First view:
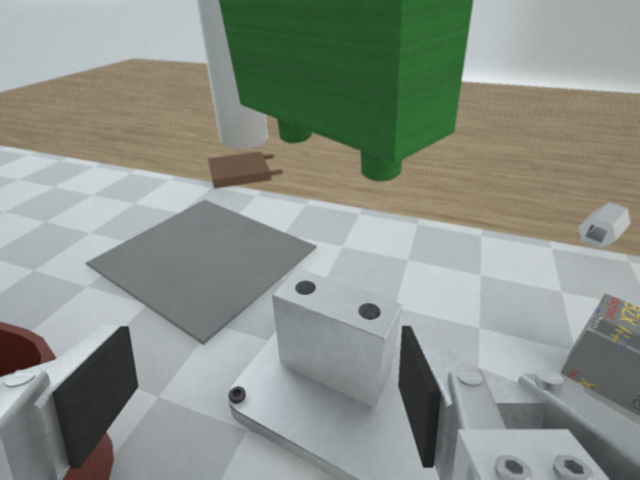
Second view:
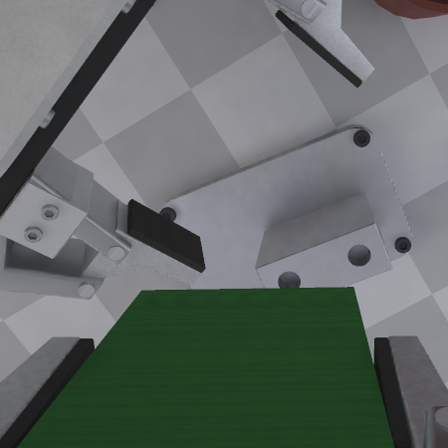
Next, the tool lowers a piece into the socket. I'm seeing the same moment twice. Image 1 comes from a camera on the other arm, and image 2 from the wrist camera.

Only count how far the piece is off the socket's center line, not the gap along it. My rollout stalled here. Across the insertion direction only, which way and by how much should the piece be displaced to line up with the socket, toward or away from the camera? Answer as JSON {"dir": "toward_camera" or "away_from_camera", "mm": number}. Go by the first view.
{"dir": "away_from_camera", "mm": 25}

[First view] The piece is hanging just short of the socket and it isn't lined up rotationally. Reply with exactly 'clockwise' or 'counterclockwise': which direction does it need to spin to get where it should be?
counterclockwise

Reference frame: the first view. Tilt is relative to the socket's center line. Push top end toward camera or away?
away

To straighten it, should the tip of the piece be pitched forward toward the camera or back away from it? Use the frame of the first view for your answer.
The tip should be pitched forward toward the camera.

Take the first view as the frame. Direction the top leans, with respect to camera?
Toward the camera.

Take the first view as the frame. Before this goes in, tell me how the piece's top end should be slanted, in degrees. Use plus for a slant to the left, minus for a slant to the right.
-4°

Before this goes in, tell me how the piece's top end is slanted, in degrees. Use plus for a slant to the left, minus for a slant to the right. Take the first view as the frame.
+4°

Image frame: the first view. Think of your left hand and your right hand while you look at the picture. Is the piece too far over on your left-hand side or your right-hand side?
It's too far over on the left-hand side.

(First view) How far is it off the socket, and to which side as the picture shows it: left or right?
1 mm to the left
